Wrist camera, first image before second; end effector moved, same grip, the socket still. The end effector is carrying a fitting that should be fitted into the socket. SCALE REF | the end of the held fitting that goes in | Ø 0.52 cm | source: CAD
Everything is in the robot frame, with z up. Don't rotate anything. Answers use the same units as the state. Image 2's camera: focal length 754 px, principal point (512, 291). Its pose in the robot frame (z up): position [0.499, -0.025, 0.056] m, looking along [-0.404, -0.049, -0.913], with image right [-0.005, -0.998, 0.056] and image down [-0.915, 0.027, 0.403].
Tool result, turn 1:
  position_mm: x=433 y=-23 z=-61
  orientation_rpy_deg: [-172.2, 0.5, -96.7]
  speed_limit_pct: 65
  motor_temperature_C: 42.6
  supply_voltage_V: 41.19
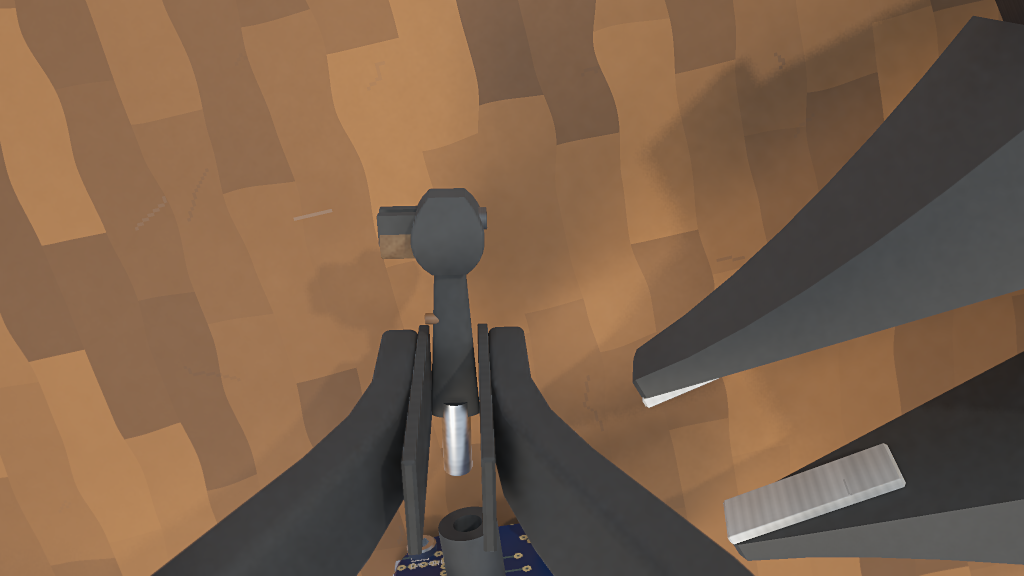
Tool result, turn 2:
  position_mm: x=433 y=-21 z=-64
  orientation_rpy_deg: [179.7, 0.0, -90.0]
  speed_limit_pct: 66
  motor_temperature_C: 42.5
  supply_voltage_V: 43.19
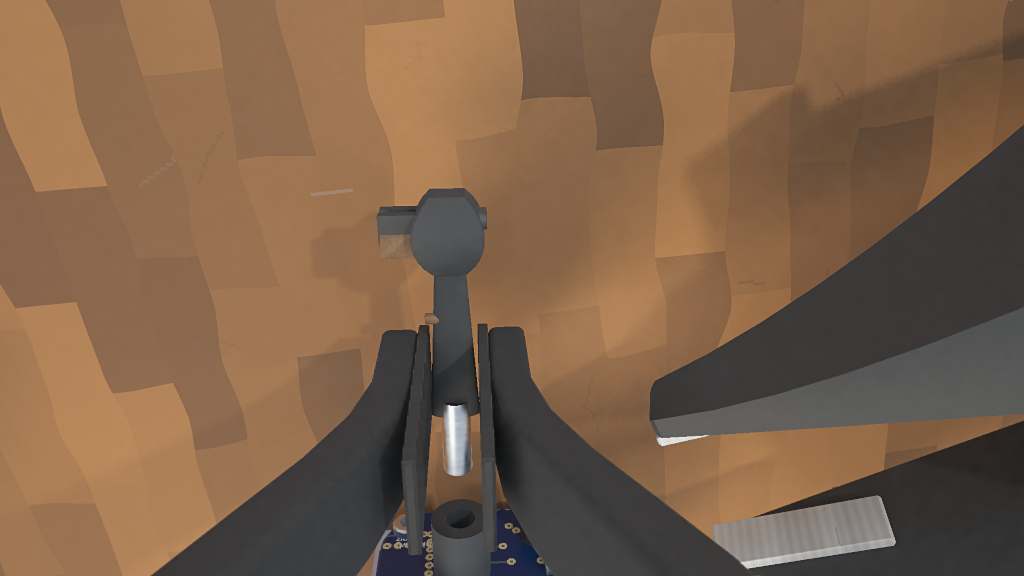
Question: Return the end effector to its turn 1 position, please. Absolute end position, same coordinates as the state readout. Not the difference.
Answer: x=433 y=-23 z=-61
